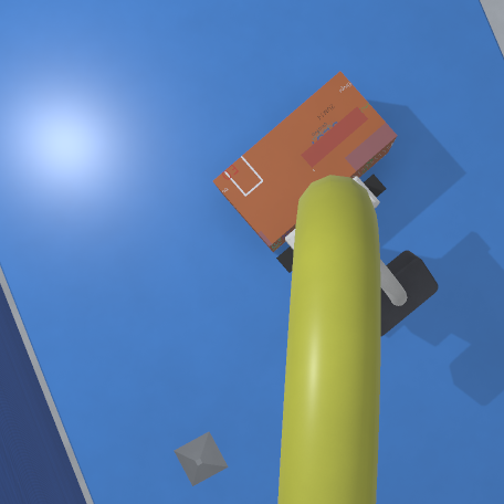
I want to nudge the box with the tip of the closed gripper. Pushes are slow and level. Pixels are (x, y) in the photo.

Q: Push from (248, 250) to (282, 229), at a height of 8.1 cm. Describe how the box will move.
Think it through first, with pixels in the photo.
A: In the photo, it goes mostly right.
The center of mass is at (305, 166). Projected to the push's height, it's at (305, 160).
The push's line passes below the center of mass.
Pushing right, below the center of mass, turns it counterclockwise.
Answer: It slides, and turns counterclockwise by about 10° (seen from above).
